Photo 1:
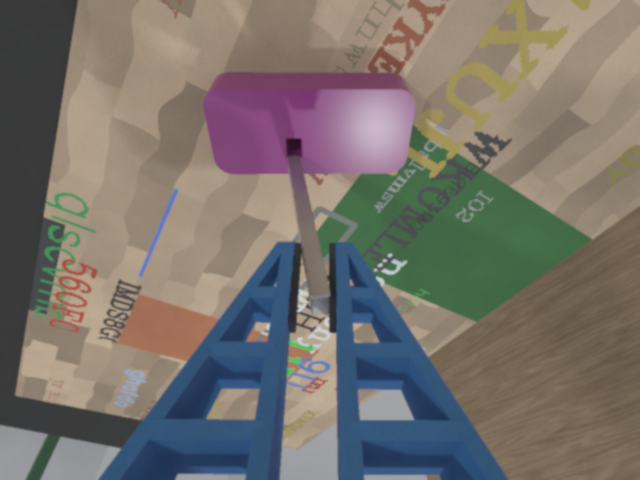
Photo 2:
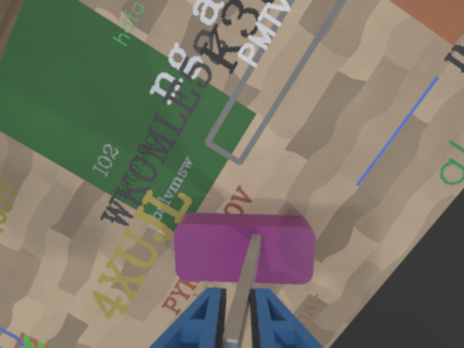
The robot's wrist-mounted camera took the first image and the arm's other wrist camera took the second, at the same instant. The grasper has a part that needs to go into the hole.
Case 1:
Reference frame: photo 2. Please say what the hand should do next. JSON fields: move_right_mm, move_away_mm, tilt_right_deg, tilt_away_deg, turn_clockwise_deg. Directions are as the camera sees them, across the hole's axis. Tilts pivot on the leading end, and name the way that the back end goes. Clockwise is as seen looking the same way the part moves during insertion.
{"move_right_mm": -0.5, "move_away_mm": 4.7, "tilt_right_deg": 7, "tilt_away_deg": 1, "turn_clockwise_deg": 0}
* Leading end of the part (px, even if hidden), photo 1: (294, 163)
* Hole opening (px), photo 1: (294, 148)
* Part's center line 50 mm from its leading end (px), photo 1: (310, 251)
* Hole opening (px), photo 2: (256, 245)
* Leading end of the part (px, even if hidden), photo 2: (256, 240)
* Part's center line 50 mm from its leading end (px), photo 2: (241, 303)
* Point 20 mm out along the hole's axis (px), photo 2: (257, 265)
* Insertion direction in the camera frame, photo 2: [0.04, -0.21, 0.98]
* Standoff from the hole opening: 3 mm
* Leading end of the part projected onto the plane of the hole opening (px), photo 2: (256, 237)
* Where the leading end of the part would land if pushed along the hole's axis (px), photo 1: (294, 159)
